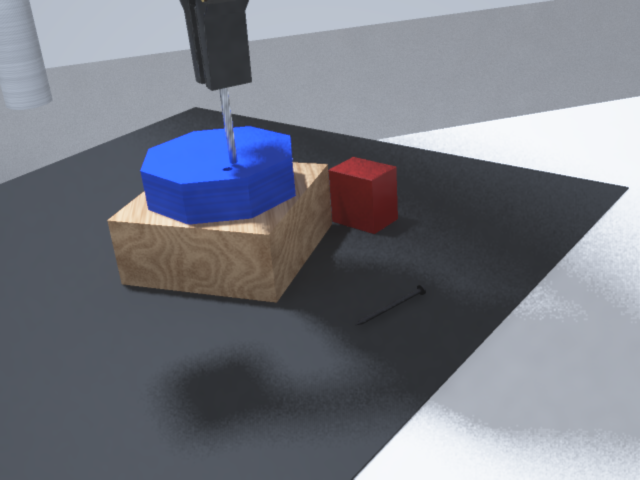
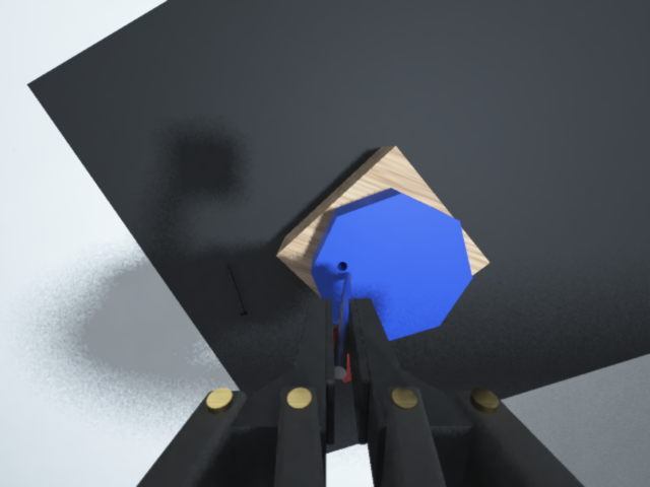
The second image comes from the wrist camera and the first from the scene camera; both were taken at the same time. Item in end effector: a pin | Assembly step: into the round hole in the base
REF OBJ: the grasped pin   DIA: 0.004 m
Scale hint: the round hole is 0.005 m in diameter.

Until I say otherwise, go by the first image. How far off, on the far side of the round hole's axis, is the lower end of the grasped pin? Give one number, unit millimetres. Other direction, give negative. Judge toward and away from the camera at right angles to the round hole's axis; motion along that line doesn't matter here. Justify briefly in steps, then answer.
The first image: leading end at (233, 161), round hole at (227, 169)
The second image: leading end at (348, 276), round hole at (342, 266)
Let g be the gap along the axis, d the offset away from the first image's camera, and s the offset to the right in the first image
s ≈ 3.4 mm
In the first image it looks 3.1 mm out along the axis: 0.93 g + 0.36 d = 3.1
In the second image it looks 2.2 mm across the axis (right is positive): 0.88 d - 0.47 s = 2.2
Solving: g = 1.7 mm, d = 4.3 mm
Final answer: 4.3
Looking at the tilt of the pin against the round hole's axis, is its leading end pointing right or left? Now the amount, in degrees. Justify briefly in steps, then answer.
Leading end at (233, 161)
30 mm back along its center line: (225, 105)
If it were straight, that would be at (225, 102)
The difference has a component of 0.4 px left
At about 2.13 px/mm, that's 0.4 / 2.13 = 0.2 mm
Its back end leans asin(0.2 / 30) = 0° that way
Final answer: 0 deg
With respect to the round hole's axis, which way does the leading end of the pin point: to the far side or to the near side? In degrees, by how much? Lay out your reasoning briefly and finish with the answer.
Leading end at (233, 161)
30 mm back along its center line: (225, 105)
If it were straight, that would be at (225, 102)
The difference has a component of 2.3 px to the near side
At about 0.61 px/mm, that's 2.3 / 0.61 = 3.8 mm
Its back end leans asin(3.8 / 30) = 7° that way, so its leading end points to the far side
Final answer: far side, 7 deg
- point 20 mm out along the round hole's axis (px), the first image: (222, 130)
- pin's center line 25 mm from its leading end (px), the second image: (346, 299)
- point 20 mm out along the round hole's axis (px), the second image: (345, 284)
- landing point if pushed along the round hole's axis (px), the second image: (348, 274)
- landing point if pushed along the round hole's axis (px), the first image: (234, 165)
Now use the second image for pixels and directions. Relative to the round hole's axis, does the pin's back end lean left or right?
left
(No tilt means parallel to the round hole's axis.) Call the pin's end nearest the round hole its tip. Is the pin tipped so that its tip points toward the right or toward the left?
Its tip points toward the right.
